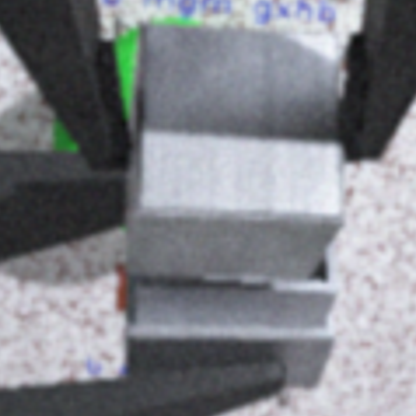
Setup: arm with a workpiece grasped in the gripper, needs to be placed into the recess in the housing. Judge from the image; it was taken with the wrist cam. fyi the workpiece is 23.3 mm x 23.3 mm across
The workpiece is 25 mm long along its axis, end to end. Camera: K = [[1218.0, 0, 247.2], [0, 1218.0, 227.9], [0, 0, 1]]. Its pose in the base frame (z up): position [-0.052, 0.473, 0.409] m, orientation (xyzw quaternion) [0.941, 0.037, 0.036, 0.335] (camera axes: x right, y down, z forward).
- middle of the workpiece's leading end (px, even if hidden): (216, 192)
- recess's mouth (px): (237, 202)
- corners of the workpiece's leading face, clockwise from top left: (135, 111), (297, 120), (299, 274), (131, 269)
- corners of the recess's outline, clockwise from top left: (150, 127), (318, 133), (329, 282), (148, 278)
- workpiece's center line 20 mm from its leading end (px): (236, 133)
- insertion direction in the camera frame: [-0.10, 0.50, 0.86]
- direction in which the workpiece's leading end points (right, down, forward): [-0.14, 0.31, 0.94]
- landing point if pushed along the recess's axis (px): (212, 220)
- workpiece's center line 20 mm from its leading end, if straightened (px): (230, 101)
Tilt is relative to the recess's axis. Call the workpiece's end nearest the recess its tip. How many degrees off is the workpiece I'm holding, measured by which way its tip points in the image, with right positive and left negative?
-3.7°
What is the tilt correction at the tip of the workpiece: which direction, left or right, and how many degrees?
Right, 3.7°
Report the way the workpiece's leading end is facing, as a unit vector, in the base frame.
[-0.04, -0.84, -0.54]
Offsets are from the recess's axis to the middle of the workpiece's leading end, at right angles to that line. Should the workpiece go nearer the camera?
No
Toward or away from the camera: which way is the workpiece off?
Toward the camera
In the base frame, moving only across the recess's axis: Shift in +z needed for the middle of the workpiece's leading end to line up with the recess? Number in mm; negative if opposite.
-3
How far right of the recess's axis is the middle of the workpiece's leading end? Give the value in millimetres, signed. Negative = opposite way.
-3
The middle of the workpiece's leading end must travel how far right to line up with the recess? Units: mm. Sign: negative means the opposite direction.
+3
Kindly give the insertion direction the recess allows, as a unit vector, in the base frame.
[0.00, -0.94, -0.35]
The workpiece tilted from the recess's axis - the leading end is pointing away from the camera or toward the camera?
away
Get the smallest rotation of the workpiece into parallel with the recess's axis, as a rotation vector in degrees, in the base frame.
[-12, -1, 2]
